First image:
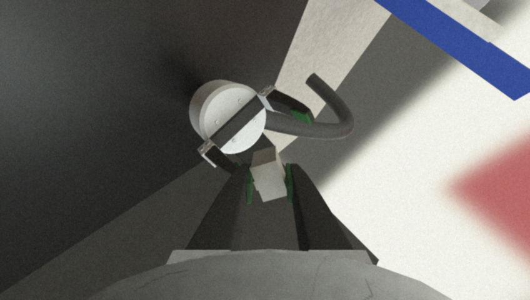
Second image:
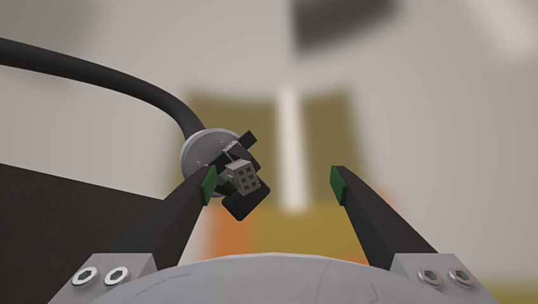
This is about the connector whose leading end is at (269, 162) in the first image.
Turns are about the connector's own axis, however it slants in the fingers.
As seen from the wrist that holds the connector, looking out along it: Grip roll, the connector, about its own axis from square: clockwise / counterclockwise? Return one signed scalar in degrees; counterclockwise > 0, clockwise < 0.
19

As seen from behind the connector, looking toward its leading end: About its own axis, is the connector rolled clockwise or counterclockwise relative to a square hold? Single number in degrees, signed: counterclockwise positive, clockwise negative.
19

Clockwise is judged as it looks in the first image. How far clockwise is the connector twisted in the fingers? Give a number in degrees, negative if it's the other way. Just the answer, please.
-19

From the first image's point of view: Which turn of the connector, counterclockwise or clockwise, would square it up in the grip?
Clockwise
